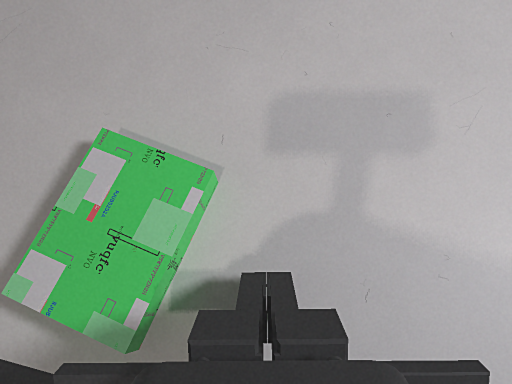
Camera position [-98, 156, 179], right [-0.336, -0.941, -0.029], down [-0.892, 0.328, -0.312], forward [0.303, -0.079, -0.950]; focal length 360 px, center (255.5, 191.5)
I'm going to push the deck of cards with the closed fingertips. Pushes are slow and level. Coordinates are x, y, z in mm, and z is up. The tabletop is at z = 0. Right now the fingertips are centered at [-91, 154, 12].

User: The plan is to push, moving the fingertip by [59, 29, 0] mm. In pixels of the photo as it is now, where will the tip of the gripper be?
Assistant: [168, 195]

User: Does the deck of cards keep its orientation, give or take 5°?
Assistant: No

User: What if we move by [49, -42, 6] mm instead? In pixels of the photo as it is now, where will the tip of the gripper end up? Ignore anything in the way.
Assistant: [312, 162]

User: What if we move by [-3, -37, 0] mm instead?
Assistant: [345, 271]

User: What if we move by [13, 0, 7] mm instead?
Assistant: [256, 263]

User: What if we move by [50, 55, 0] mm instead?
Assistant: [122, 231]
